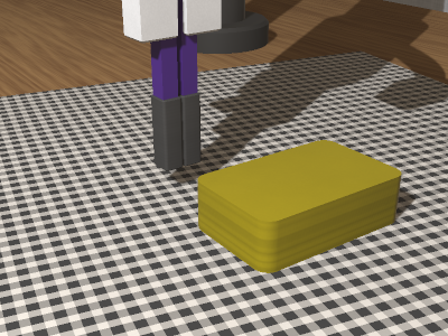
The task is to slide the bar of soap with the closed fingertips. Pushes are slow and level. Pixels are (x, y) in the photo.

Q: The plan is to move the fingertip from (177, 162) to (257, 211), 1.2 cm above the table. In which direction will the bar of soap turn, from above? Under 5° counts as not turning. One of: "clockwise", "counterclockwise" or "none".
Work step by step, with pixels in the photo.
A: In the photo, it goes mostly right.
The center of mass is at (298, 199).
The push's line passes below the center of mass.
Pushing right, below the center of mass, turns it counterclockwise.
Answer: counterclockwise
